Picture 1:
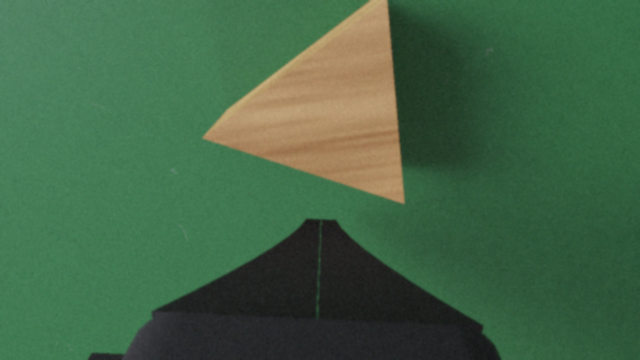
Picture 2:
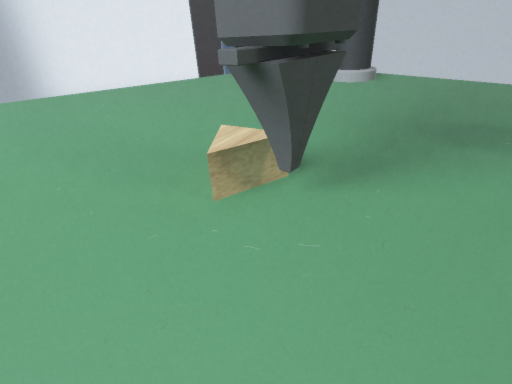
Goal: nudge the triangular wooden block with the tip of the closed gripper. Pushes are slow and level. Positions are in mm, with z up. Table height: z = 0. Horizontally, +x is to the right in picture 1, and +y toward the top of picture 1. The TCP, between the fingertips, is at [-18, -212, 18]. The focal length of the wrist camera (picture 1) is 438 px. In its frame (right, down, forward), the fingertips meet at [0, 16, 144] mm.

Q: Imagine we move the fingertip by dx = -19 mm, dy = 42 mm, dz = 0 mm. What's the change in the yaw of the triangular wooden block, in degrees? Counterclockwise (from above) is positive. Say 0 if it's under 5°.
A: -31
